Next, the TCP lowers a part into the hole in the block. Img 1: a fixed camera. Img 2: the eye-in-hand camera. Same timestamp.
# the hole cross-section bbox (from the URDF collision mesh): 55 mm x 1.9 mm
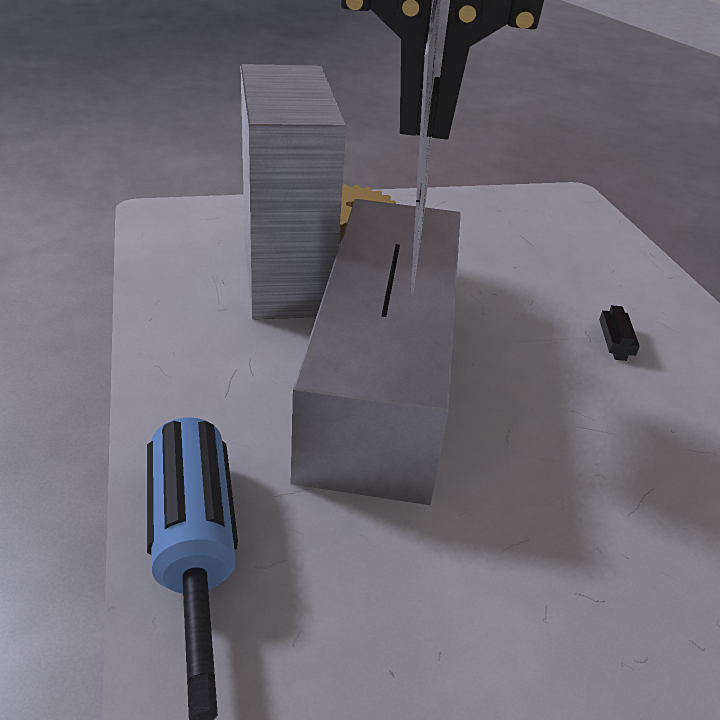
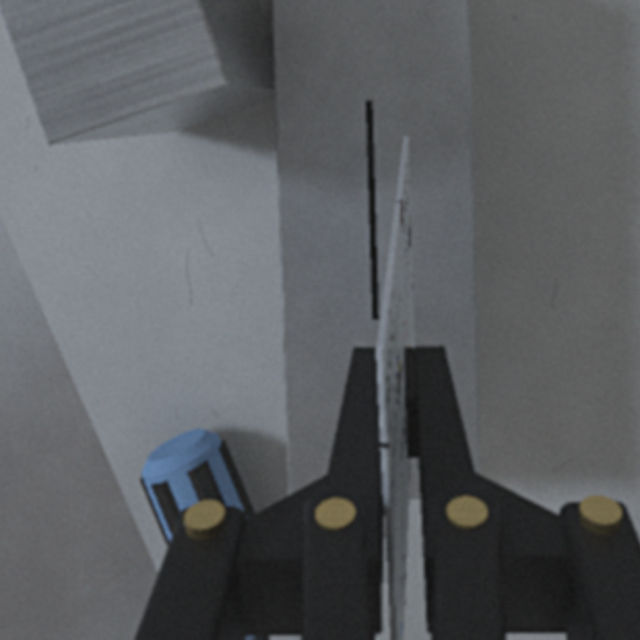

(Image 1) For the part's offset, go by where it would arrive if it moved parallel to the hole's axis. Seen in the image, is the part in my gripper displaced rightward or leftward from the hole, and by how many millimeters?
Rightward, 9 mm
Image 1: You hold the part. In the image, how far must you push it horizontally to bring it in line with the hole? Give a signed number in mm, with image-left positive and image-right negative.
+9 mm
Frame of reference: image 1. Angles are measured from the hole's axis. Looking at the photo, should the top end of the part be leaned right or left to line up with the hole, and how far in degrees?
Right, 3°
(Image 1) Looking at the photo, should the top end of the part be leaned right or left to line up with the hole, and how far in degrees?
Right, 3°
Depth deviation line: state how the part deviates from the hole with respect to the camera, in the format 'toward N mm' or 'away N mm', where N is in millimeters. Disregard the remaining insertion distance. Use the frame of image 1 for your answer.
toward 7 mm
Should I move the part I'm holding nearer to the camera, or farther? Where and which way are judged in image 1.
I should move it farther.
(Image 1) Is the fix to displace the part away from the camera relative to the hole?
Yes
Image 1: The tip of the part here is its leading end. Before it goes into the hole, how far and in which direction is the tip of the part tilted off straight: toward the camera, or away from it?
14° away from the camera
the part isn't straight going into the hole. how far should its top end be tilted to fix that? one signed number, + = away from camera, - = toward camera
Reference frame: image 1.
+14°
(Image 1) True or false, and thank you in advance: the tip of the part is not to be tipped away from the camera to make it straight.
True
